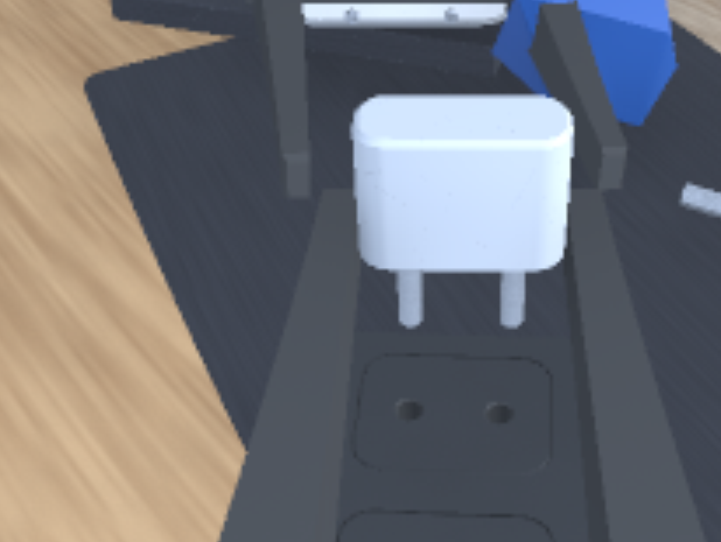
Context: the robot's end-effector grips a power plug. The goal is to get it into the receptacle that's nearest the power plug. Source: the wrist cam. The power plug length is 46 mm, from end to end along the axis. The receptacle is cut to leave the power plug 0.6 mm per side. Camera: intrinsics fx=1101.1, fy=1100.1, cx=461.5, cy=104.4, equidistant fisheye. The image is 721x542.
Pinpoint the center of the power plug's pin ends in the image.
[461, 320]
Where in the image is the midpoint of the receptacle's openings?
[454, 411]
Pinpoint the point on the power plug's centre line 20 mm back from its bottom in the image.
[461, 239]
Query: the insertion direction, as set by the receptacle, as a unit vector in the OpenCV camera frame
[0.00, 0.84, 0.54]
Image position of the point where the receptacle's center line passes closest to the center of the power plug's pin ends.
[453, 306]
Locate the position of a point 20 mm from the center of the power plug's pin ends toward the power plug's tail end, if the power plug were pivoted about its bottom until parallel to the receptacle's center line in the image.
[461, 240]
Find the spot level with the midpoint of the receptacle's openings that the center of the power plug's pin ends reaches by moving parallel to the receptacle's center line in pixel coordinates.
[460, 425]
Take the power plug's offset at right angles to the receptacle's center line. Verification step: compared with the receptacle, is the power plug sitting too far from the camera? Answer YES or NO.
NO
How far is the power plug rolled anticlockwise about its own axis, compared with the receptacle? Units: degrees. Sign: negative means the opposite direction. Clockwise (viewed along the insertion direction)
3
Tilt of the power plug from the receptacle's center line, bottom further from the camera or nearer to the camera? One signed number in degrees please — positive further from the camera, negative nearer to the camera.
0
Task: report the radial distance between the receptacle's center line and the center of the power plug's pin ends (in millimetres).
4.3 mm
